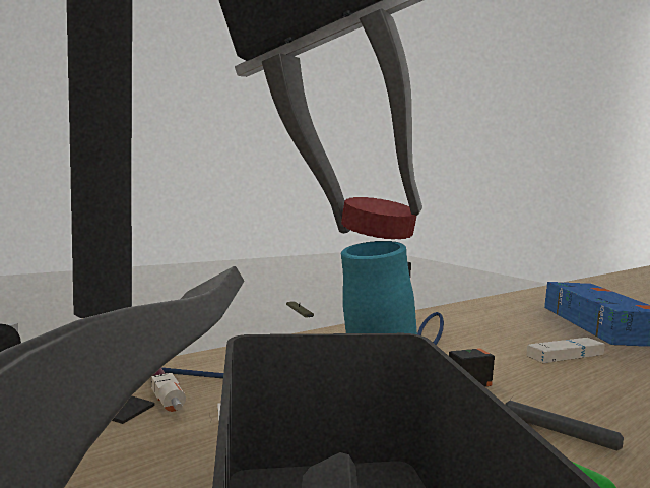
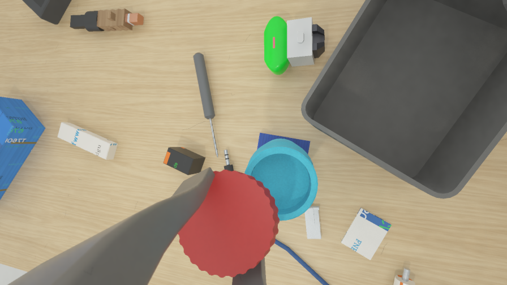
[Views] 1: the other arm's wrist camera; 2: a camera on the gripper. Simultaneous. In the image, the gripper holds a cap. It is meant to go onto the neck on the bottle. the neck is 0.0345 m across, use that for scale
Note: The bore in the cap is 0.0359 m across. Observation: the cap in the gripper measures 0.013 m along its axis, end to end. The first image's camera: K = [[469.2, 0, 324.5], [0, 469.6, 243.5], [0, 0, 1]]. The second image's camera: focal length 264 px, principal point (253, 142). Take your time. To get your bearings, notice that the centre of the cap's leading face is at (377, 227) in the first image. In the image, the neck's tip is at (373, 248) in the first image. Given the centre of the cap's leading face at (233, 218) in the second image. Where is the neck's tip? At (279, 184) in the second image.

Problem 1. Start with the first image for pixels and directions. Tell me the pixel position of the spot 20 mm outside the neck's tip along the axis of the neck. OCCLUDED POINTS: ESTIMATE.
(369, 211)

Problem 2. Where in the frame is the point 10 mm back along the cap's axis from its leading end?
(380, 211)

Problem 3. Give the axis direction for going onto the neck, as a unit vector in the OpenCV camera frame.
[0.12, 0.97, 0.23]

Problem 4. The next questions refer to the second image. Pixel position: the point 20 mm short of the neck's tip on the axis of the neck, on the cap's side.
(279, 193)

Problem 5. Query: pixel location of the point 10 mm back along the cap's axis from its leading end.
(225, 220)

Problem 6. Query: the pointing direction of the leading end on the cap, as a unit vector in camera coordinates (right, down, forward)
[0.24, 0.19, 0.95]

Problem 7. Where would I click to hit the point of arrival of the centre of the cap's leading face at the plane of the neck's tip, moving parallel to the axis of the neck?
(235, 215)

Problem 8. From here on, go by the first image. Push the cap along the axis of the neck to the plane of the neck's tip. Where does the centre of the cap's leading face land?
(378, 237)

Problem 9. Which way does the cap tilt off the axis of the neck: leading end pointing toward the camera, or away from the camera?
away

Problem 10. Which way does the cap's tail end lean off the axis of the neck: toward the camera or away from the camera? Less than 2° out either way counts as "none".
toward

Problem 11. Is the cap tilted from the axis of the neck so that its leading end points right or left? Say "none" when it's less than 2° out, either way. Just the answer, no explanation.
left

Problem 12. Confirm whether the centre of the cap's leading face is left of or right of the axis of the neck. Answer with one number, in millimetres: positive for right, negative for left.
3

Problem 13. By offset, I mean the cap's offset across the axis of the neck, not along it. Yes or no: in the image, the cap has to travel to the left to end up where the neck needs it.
Yes

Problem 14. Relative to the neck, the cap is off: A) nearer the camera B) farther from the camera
B

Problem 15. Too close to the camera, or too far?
Too far.

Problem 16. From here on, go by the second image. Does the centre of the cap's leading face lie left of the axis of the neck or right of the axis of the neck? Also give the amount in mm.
21 mm left

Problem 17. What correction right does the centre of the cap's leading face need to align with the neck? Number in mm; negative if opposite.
21
